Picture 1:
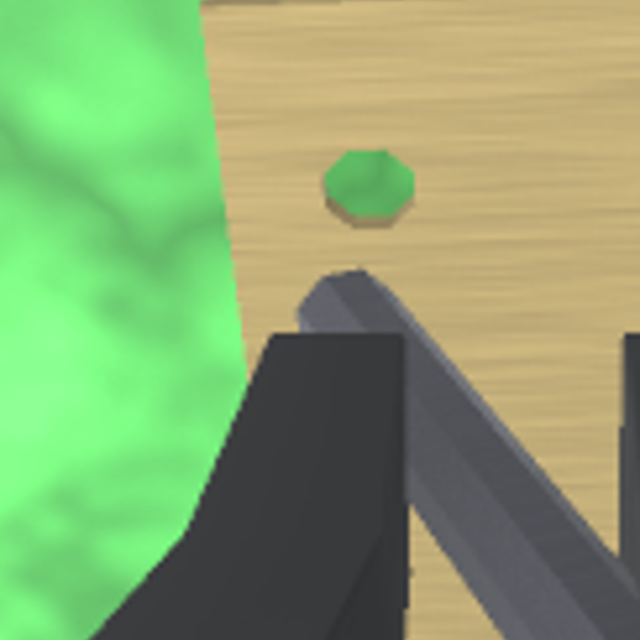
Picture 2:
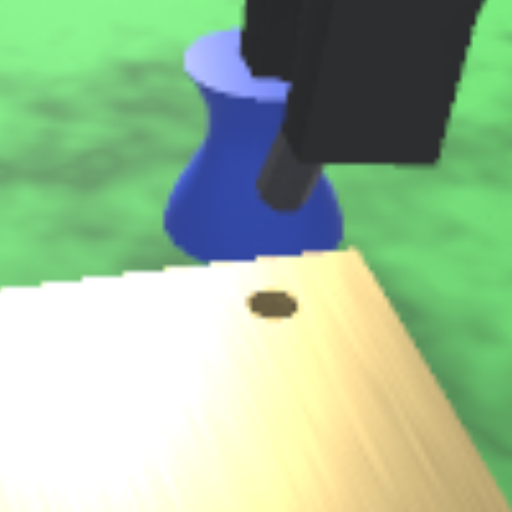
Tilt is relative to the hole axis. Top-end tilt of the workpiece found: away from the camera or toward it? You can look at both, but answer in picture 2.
The top end is tilted 19.7° toward the camera.
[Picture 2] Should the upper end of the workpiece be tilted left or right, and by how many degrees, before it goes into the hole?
Left, 13.7 degrees
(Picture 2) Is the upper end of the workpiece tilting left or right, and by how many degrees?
Right, 13.7 degrees
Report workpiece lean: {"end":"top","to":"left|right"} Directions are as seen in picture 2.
{"end":"top","to":"right"}
